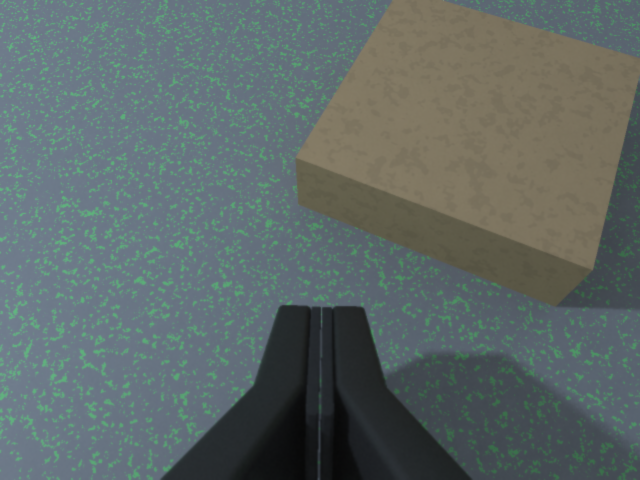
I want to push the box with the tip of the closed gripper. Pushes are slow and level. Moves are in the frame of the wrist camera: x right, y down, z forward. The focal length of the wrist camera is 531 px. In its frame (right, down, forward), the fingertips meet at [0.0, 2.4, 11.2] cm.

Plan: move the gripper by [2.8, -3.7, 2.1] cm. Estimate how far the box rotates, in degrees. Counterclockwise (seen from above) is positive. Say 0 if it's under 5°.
0
